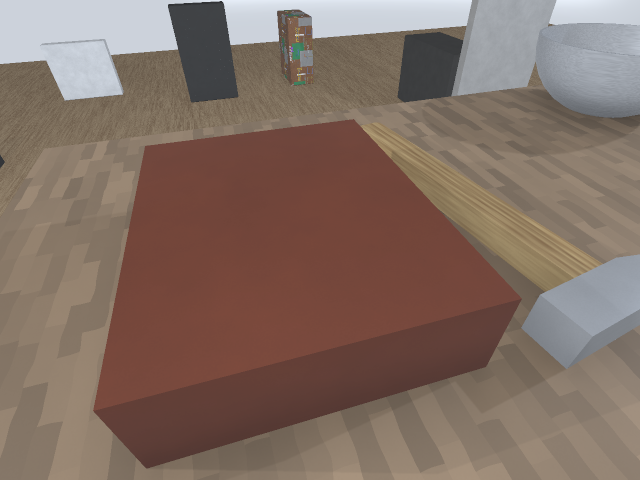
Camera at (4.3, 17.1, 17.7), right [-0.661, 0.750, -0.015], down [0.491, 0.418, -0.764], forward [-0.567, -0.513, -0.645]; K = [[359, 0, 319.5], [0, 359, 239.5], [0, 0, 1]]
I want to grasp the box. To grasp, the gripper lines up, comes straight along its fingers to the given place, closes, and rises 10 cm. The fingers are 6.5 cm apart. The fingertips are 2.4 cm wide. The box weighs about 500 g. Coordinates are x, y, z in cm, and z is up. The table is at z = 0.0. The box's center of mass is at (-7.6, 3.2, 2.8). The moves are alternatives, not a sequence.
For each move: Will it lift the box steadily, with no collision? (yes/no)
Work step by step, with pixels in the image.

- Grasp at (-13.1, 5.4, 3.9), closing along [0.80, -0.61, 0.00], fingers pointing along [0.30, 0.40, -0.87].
Open fingertips: (316, 204) and (407, 193)
Their height above the table: 3.9 cm
Way in: a finger hits the box at (305, 167).
Answer: no

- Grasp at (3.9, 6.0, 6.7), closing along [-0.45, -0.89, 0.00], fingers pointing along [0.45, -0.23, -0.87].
Open fingertips: (107, 278) and (95, 425)
Their height above the table: 6.7 cm
Way in: clear.
Between the pads: nothing. They close 0.7 cm short of it.
Answer: no
